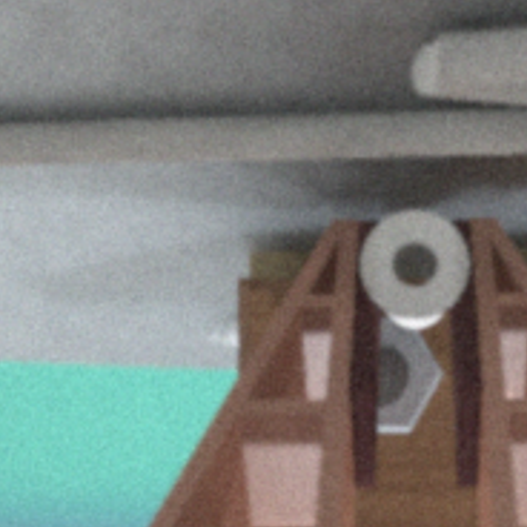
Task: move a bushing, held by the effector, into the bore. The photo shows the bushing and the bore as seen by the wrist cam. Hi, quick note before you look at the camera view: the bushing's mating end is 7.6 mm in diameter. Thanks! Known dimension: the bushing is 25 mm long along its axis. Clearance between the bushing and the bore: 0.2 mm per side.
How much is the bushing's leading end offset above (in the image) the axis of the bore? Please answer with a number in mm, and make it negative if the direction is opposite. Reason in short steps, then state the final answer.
Leading end at (415, 294), bore at (376, 374)
Gap along the axis ≈ 9.3 mm
Pushed straight in, it lands at (415, 303)
Its miss has a component of 70.5 px up in the image
Scale that way ≈ 8.18 px/mm
Offset = 70.5 / 8.18 = 8.6 mm
Answer: 8.6
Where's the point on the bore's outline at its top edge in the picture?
(376, 341)
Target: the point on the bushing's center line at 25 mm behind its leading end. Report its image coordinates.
(414, 264)
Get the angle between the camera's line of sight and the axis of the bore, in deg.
3°
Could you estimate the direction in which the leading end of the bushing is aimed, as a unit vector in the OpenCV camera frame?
[0.02, 0.13, 0.99]
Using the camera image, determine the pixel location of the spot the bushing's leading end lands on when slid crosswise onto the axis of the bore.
(374, 369)
